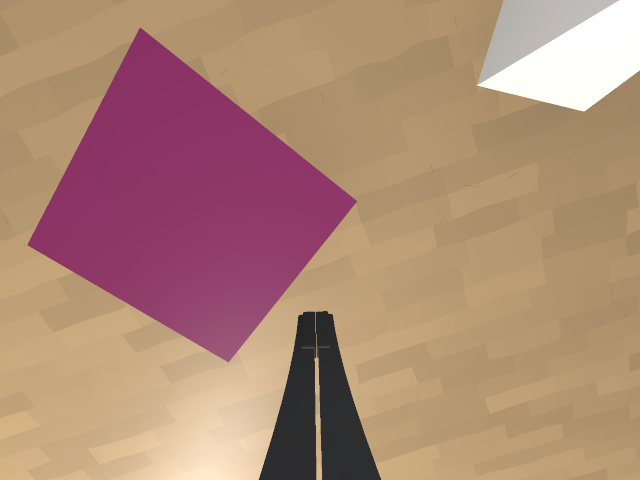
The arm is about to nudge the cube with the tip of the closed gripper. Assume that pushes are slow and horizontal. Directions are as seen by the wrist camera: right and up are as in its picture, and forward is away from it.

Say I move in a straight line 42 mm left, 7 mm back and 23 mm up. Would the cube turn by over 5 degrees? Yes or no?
Yes

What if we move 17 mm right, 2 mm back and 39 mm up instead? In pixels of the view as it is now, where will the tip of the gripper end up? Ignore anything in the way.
(353, 232)

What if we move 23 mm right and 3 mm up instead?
(366, 309)
